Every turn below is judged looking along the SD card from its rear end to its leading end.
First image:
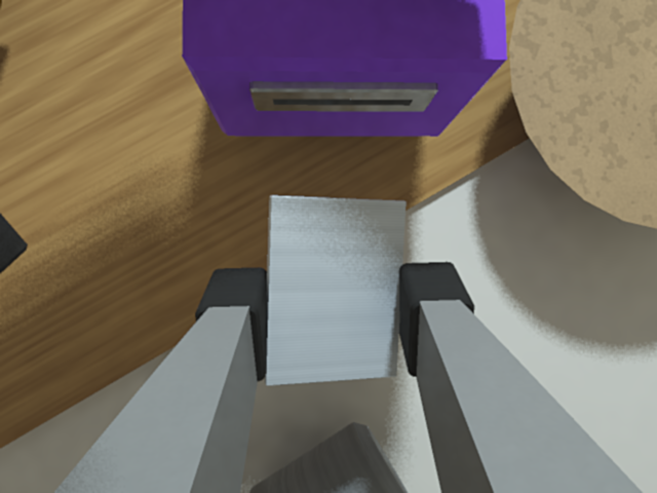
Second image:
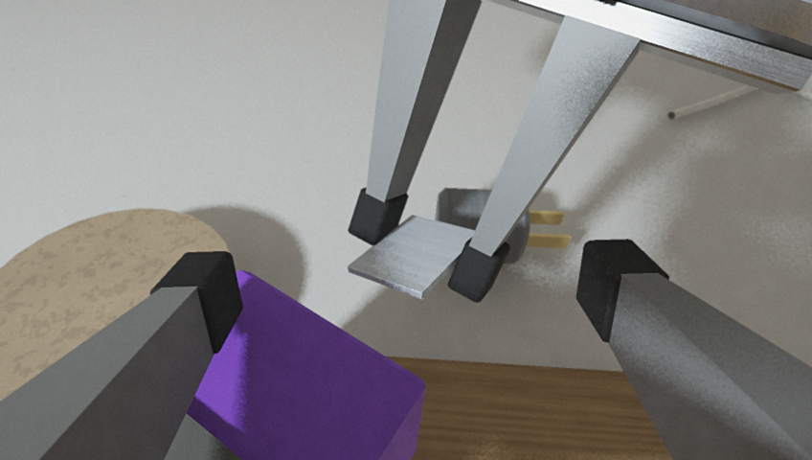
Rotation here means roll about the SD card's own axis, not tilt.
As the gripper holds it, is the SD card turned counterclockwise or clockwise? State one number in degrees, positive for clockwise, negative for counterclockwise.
17
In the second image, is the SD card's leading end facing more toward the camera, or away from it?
Toward
